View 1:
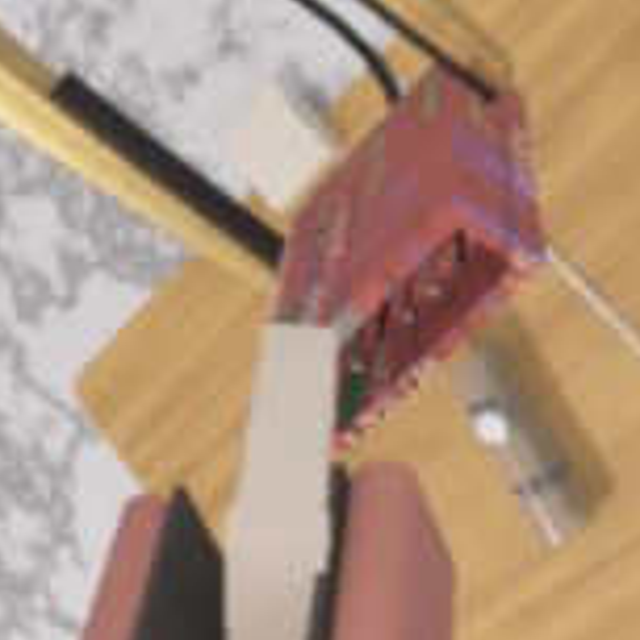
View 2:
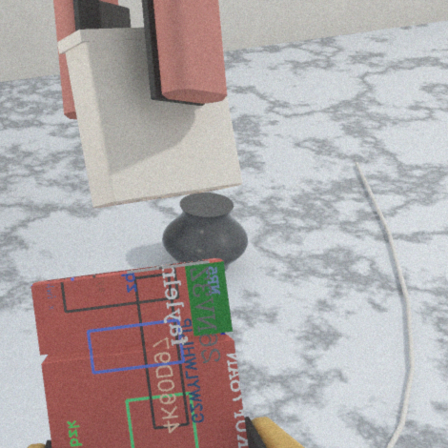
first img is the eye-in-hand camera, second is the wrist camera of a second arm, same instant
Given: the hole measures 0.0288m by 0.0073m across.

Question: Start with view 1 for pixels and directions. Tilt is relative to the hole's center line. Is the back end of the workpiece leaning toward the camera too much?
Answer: Yes

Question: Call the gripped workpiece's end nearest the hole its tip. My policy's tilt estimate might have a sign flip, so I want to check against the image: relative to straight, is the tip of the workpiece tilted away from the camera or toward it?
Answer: The tip is tilted away from the camera.

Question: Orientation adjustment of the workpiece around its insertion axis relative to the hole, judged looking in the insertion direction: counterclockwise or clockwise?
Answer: clockwise

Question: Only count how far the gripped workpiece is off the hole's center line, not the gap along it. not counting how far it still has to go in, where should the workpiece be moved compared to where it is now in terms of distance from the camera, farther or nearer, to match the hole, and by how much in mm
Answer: nearer, 5.6 mm

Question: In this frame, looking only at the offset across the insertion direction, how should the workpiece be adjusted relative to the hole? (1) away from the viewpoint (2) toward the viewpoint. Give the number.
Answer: 2

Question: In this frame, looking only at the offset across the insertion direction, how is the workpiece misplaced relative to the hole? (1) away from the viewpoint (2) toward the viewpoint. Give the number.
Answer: 1

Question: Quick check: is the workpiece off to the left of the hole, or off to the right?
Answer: It's off to the left.

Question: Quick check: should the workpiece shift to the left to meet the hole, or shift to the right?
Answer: It should shift to the right.

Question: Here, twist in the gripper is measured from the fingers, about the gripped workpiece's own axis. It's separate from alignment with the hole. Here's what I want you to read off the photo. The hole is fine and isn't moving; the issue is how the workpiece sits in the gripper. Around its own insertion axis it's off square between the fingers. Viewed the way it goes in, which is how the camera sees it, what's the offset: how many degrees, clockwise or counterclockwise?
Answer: 21 degrees clockwise

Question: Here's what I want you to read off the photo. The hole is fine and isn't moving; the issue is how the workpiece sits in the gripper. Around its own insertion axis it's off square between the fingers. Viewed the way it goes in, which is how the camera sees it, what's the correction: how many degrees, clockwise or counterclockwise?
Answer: 21 degrees counterclockwise

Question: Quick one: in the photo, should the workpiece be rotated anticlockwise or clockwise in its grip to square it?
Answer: It should be rotated anticlockwise in its grip.
